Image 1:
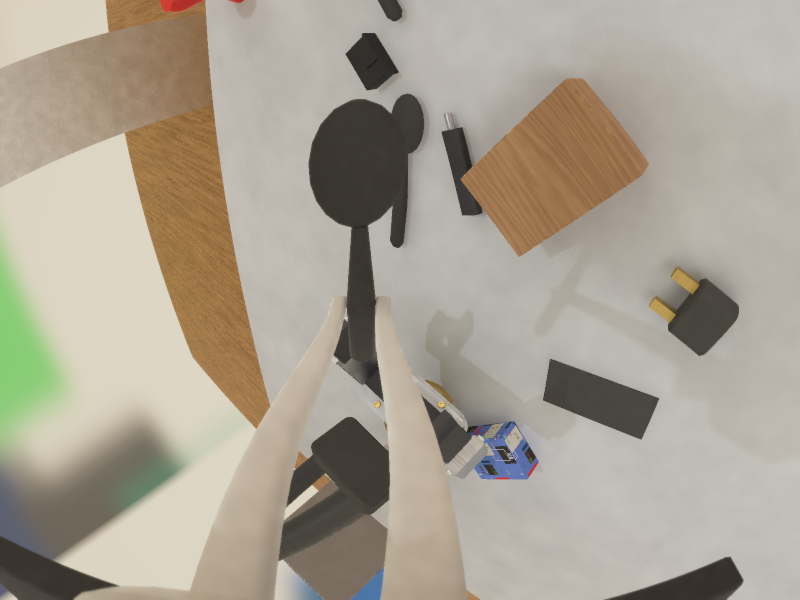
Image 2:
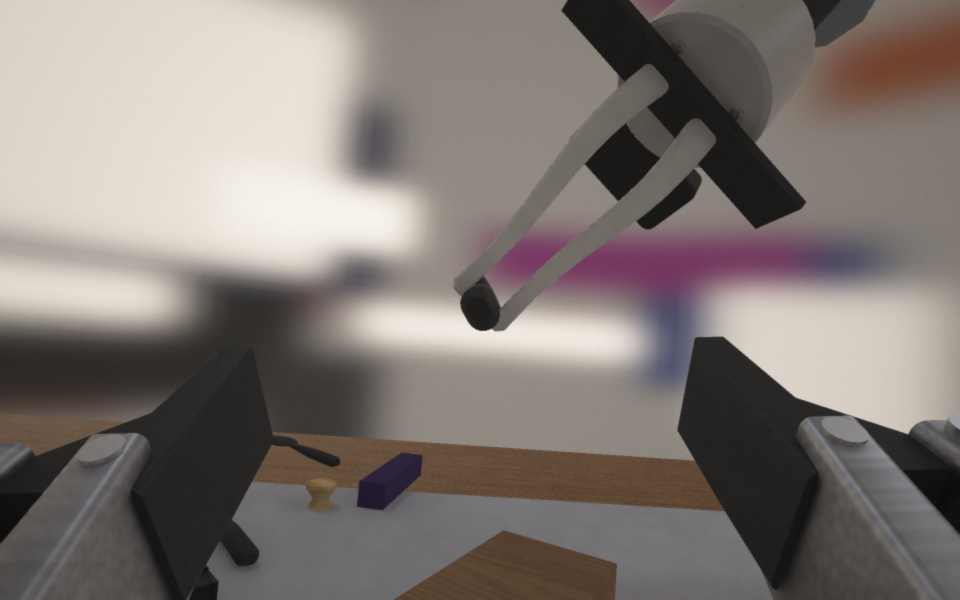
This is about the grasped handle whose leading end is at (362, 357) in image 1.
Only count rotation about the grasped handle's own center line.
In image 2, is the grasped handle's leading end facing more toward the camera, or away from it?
Toward
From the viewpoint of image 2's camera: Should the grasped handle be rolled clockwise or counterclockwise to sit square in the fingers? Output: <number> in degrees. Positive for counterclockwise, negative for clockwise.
14
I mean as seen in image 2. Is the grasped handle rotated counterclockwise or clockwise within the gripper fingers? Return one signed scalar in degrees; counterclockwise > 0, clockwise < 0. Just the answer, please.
-14
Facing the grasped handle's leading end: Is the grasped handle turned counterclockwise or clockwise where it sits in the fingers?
Clockwise
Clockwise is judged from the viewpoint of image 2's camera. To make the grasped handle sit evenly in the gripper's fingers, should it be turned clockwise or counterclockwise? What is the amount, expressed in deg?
14 deg counterclockwise
